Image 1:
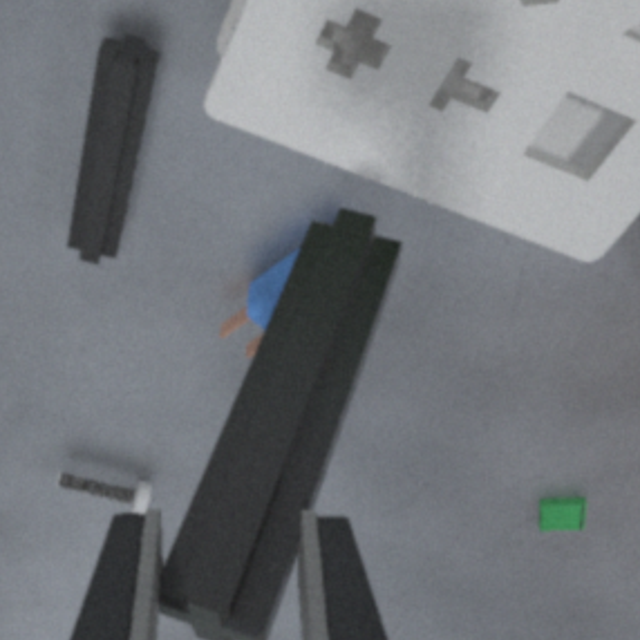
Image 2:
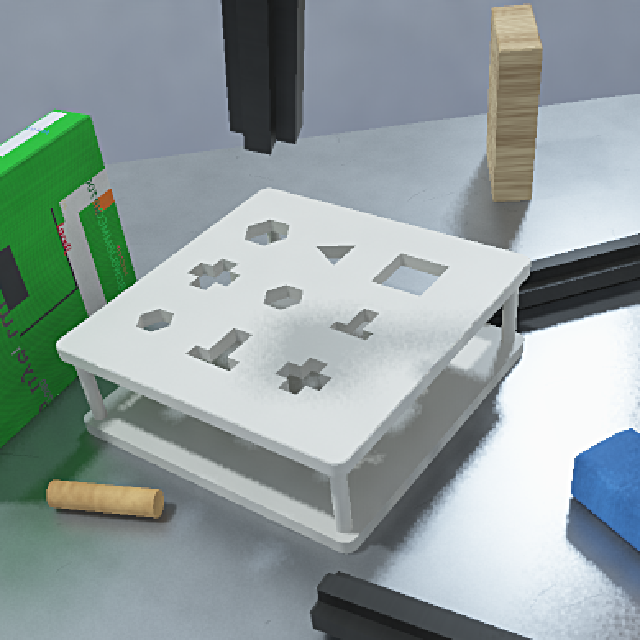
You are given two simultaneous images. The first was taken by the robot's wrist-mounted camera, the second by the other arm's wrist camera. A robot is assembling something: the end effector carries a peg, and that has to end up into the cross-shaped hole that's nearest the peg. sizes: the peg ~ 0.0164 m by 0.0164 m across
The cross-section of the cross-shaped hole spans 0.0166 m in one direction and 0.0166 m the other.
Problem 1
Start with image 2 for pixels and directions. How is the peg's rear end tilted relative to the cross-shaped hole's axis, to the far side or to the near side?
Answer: Near side

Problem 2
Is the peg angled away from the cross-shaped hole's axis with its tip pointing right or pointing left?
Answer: Left

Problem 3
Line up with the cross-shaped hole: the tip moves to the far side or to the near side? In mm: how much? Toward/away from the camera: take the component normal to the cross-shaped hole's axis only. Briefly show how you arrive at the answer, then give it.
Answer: Image 2: tip at [266, 131], cross-shaped hole at [303, 375]
Image 1: tip at [357, 238], cross-shaped hole at [353, 44]
Let g be the gap along the axis, d the offset away from image 2's camera, and s the offset to the right in image 2
s ≈ -0.6 mm
In image 2 it looks 59.4 mm out along the axis: 0.79 g + 0.62 d = 59.4
In image 1 it looks 0.4 mm across the axis (right is positive): 0.97 d + 0.25 s = 0.4
Solving: g = 74.7 mm, d = 0.6 mm
=> Near side, 0.6 mm

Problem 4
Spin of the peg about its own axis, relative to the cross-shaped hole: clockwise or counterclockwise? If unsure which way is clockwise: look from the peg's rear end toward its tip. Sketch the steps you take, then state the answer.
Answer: Across its tip, its midline runs from [238, 126] to [294, 137]
Matched to the cross-shaped hole, that would run from [243, 119] to [290, 144]
So it's rolled about 21° counterclockwise
=> Counterclockwise
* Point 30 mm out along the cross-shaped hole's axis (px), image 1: [353, 110]
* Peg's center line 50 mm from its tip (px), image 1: [263, 478]
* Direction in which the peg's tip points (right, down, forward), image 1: [0.35, -0.78, 0.52]
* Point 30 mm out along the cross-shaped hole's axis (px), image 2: [291, 291]
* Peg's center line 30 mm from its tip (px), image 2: [263, 19]
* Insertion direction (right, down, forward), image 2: [0.10, 0.69, 0.72]
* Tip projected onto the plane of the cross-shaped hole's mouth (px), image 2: [301, 375]
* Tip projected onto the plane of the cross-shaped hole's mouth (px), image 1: [355, 41]
